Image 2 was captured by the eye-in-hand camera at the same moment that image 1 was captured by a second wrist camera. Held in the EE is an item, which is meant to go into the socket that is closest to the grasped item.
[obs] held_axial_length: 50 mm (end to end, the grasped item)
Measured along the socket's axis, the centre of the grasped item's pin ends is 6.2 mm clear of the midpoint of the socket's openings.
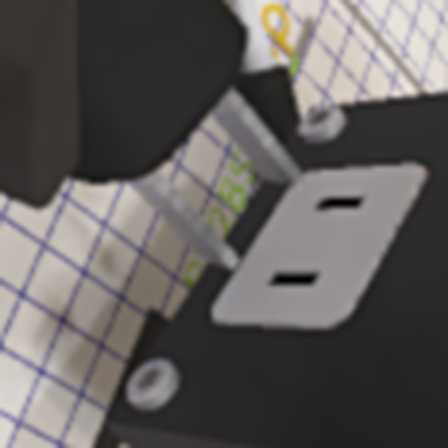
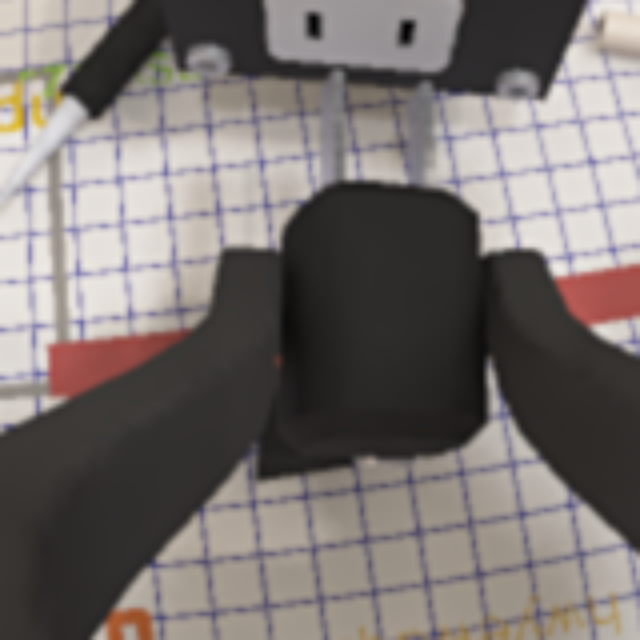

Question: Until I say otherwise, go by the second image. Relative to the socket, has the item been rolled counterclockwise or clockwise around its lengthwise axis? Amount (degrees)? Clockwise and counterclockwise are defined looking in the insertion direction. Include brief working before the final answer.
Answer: Across its tip, its midline runs from (326, 78) to (423, 91)
Matched to the socket, that would run from (324, 85) to (426, 85)
So it's rolled about 15° clockwise
Final answer: 15° clockwise
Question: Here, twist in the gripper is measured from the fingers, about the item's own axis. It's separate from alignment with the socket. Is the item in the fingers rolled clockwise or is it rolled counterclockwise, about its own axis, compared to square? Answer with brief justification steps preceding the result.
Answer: Across its tip, its midline runs from (326, 78) to (423, 91)
Square in the fingers, that would run from (324, 85) to (426, 85)
So it's rolled about 15° clockwise
Final answer: clockwise
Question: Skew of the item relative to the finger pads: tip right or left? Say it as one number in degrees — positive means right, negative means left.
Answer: -1
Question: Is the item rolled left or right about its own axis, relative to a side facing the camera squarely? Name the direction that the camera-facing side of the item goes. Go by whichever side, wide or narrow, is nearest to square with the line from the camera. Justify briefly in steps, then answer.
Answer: Across its tip, its midline runs from (326, 78) to (423, 91)
Square to the camera, that would run from (324, 86) to (427, 83)
So it's rolled about 20° right
Final answer: right
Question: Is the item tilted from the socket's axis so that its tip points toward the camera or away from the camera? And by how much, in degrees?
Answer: 0°
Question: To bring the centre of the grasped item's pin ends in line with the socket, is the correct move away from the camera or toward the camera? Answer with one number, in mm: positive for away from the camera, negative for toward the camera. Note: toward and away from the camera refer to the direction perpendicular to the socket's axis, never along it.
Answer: -4.2
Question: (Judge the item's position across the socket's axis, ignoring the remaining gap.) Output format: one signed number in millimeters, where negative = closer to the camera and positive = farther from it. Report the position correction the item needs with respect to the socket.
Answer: -4.2
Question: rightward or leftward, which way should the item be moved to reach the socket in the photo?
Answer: leftward
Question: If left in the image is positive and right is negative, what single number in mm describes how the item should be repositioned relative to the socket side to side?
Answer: +2.6 mm
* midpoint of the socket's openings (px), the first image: (317, 240)
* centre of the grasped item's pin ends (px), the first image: (254, 220)
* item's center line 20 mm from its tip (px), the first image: (150, 101)
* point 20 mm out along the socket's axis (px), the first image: (228, 112)
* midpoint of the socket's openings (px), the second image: (360, 29)
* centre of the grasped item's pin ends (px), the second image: (375, 85)
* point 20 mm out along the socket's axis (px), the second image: (350, 162)
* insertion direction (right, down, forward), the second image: [0.10, -0.89, 0.44]
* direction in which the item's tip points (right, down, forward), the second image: [0.01, -0.90, 0.44]
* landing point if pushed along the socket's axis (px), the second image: (378, 46)
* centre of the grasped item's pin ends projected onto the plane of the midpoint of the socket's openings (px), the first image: (280, 256)
